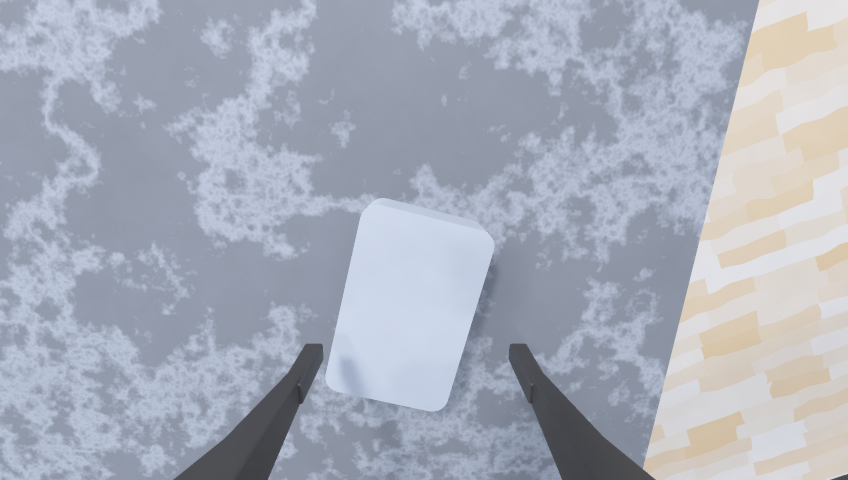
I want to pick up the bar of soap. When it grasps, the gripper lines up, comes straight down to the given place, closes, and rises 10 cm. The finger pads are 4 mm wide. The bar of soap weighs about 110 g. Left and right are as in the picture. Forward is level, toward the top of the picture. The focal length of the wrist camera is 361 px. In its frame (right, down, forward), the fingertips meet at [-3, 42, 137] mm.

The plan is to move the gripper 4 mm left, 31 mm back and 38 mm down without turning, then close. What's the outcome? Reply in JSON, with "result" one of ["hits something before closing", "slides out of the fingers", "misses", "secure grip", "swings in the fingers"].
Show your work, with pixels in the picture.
Open fingertips: [339, 368] and [479, 368]
Their height above the table: 13 mm
Way in: a finger hits the bar of soap at [330, 378].
Answer: {"result": "hits something before closing"}

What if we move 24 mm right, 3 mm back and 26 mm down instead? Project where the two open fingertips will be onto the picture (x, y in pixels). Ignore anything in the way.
[393, 327] and [547, 327]

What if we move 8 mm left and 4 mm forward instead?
[301, 342] and [488, 342]
